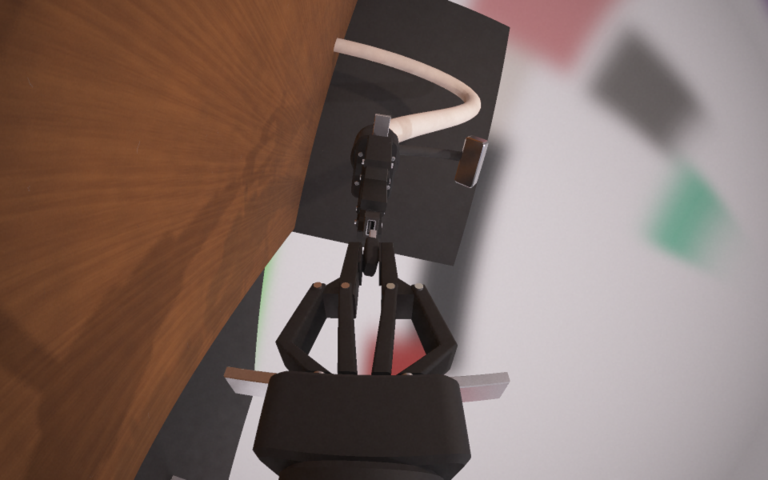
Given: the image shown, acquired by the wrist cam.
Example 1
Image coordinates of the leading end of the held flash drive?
[371, 236]
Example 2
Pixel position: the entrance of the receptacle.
[370, 227]
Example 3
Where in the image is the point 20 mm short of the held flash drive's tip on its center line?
[370, 252]
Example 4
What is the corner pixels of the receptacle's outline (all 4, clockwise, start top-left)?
[368, 220], [375, 221], [372, 235], [366, 234]
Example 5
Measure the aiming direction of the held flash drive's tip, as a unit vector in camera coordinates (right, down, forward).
[0.00, -0.55, 0.84]
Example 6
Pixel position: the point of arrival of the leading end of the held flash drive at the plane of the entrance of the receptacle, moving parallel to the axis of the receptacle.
[372, 230]
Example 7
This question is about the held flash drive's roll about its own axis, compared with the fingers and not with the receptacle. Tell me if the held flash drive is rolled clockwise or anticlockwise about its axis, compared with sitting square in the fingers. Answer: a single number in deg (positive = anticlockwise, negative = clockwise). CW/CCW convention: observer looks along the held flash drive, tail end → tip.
-11.7
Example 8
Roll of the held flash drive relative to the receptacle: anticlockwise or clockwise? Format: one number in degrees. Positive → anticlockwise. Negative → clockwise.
-3.6
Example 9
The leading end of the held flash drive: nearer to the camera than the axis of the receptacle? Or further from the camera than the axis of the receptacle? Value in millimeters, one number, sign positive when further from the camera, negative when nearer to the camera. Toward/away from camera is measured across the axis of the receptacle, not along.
2.3
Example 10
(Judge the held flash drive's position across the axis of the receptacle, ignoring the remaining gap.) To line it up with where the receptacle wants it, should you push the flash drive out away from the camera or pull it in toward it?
Pull in
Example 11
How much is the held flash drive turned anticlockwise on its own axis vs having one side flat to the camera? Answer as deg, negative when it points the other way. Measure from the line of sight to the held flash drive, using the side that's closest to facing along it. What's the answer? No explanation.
-8.6
